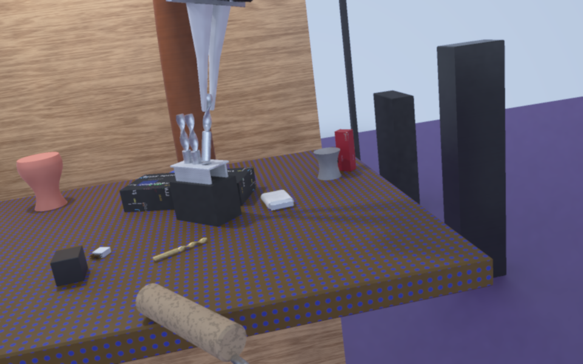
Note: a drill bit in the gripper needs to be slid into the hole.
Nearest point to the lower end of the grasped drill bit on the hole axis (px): (206, 160)
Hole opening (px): (206, 163)
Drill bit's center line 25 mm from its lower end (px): (206, 141)
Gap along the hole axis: 4.0 mm
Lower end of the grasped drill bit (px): (205, 161)
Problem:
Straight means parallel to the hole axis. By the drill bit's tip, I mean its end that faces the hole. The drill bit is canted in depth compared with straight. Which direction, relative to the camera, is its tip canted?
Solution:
Toward the camera
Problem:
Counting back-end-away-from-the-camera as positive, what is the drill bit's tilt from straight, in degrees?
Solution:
12 degrees
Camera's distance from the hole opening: 65.7 cm
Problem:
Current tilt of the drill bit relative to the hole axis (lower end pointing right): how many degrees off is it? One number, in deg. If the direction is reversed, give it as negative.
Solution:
-12
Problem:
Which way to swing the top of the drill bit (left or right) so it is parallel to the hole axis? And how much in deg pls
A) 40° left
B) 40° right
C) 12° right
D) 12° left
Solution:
D
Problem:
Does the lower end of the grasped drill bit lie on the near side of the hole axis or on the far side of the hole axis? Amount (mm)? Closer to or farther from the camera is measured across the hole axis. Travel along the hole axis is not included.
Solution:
Unclear from this view: somewhere between 20.0 mm to the near side and 2.0 mm to the far side. A closer look or another angle would help.
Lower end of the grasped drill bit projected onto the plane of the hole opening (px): (206, 164)
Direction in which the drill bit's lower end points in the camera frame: [-0.04, 1.00, 0.05]
